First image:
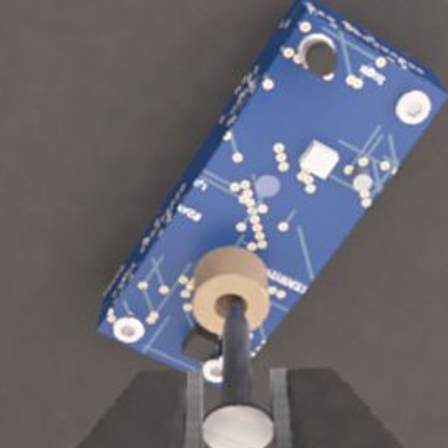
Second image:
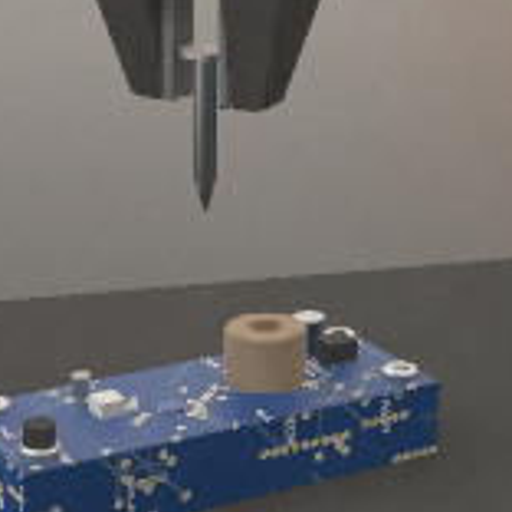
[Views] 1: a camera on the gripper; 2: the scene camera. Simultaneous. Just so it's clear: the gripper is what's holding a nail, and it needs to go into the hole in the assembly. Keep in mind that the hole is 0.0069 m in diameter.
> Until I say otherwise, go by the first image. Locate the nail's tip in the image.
[235, 303]
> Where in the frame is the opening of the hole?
[230, 306]
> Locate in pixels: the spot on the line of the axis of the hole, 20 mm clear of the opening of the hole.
[231, 370]
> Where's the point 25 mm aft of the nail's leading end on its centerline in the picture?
[237, 410]
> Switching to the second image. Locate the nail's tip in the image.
[205, 211]
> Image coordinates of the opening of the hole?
[266, 325]
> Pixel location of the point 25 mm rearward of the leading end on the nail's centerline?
[205, 72]
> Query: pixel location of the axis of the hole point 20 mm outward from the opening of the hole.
[266, 225]
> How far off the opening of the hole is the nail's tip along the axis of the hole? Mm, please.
28.0 mm
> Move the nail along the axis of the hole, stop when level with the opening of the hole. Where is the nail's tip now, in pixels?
[205, 359]
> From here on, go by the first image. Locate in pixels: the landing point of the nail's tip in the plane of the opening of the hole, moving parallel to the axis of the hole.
[234, 216]
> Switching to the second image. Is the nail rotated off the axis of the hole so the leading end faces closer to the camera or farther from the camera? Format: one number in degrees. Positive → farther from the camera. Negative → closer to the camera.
0.0
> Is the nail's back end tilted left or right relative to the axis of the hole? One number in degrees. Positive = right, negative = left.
0.0
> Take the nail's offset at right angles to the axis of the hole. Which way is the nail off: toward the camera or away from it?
Toward the camera, 18.0 mm.
